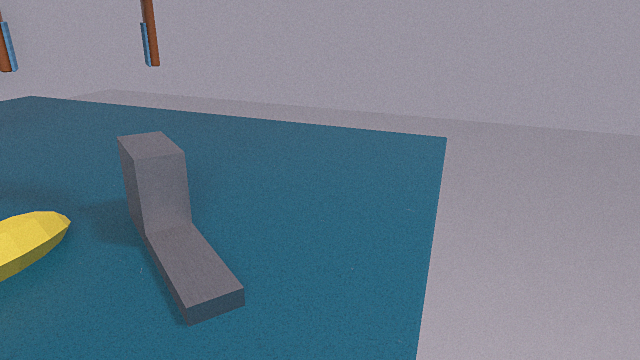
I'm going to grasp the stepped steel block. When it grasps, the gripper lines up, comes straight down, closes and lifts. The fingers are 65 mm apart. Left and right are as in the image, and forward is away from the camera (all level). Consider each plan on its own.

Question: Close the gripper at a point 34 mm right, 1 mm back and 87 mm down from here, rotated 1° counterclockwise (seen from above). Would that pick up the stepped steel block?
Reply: Yes.

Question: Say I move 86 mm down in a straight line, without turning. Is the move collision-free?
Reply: No.

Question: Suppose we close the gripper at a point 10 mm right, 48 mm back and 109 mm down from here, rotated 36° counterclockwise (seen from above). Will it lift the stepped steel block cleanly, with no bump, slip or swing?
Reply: No

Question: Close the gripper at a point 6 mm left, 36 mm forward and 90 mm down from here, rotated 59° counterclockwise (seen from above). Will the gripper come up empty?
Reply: Yes

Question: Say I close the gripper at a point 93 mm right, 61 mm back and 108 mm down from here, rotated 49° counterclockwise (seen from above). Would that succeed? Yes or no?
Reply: No

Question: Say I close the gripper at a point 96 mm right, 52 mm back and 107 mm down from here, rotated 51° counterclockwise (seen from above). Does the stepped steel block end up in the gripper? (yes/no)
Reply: no

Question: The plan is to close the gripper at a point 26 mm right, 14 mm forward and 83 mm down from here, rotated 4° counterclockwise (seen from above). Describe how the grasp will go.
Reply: It's held firmly, and lifts cleanly.

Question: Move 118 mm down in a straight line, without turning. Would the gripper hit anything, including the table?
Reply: Yes.

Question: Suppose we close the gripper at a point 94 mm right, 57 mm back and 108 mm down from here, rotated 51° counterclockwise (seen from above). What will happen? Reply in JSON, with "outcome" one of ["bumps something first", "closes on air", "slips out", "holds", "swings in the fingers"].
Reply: {"outcome": "slips out"}

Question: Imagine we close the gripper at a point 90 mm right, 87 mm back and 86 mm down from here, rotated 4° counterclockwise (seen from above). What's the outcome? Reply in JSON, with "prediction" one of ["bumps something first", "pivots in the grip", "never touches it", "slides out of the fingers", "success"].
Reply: {"prediction": "never touches it"}

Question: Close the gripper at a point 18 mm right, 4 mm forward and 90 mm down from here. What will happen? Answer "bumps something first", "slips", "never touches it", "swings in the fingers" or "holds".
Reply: holds

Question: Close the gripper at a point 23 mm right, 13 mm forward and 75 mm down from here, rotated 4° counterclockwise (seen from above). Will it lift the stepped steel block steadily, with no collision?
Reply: Yes

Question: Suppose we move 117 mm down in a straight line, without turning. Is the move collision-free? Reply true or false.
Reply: false
